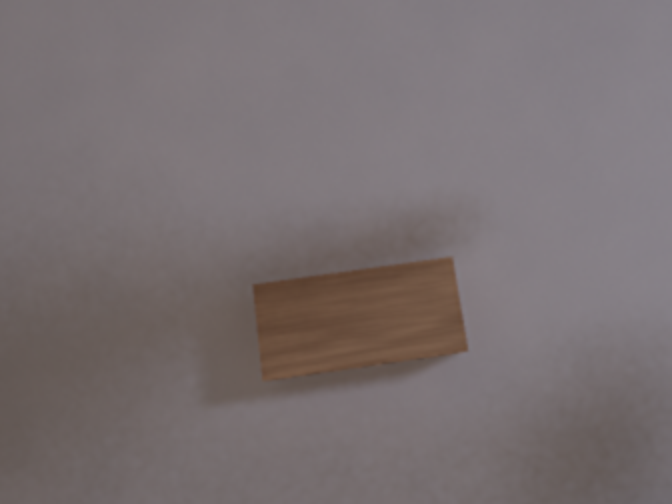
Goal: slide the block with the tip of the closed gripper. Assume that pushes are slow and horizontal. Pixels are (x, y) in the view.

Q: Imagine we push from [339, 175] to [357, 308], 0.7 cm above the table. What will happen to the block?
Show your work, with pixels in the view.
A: In the view, it goes mostly down.
The center of mass is at [360, 319].
The push's line passes through the center of mass.
Pushing down, through the center of mass, slides it with almost no turn.
Answer: It slides along with almost no turn.
